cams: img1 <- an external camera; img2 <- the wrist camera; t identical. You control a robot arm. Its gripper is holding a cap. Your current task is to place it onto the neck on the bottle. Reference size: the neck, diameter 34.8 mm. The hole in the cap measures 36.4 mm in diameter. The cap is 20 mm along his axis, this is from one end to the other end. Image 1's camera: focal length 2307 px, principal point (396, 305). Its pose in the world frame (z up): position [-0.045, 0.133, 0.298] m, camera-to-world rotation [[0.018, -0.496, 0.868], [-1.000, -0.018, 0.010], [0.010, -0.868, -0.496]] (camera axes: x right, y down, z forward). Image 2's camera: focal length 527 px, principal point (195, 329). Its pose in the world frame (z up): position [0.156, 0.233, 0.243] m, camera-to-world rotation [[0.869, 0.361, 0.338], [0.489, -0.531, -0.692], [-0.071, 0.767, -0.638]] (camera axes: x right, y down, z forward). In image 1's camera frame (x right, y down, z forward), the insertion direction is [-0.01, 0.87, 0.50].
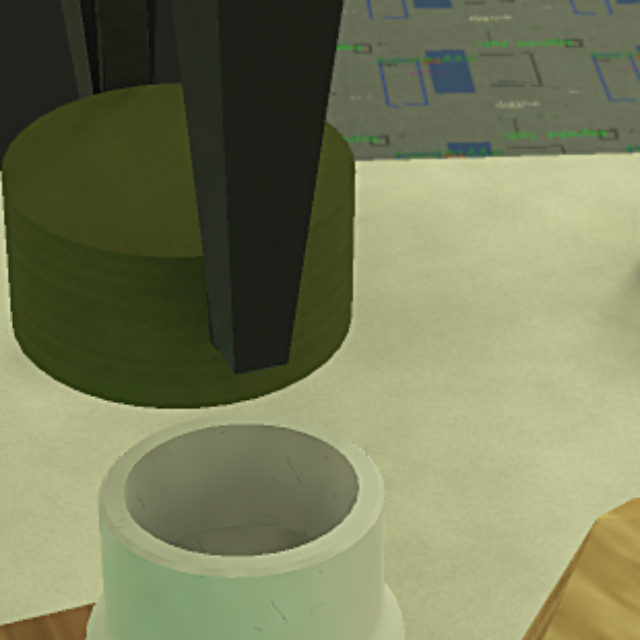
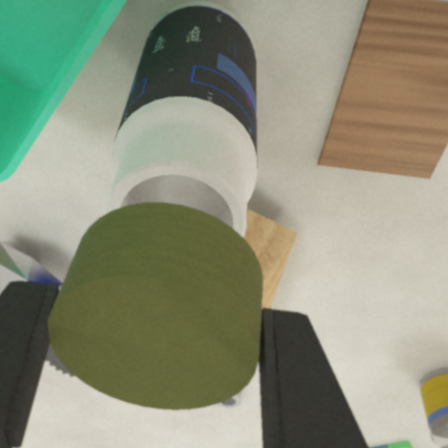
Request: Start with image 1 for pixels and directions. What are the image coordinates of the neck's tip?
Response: (241, 487)

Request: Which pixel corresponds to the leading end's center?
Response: (182, 312)

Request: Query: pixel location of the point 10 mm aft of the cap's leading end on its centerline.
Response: (181, 238)

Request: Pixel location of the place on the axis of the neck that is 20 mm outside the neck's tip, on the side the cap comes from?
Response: (237, 345)

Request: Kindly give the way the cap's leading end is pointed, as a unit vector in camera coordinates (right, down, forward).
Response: [-0.03, 0.84, 0.54]

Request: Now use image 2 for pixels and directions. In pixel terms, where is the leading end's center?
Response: (169, 279)

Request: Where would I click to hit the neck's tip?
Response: (176, 224)

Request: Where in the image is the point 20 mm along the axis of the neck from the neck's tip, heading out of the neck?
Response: (167, 281)

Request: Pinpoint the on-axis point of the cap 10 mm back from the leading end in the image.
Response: (160, 314)

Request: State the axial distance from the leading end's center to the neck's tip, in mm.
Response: 25.5 mm

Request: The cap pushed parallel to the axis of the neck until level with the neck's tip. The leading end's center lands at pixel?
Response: (180, 203)

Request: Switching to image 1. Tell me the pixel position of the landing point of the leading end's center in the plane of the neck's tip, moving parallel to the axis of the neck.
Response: (190, 496)

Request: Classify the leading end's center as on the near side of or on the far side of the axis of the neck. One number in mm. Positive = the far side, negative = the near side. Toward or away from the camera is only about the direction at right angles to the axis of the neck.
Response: -1.4

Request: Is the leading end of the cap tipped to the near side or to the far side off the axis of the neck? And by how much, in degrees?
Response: far side, 3 degrees

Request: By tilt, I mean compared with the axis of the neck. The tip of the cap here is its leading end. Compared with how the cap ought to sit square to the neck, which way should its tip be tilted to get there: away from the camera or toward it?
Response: Toward it
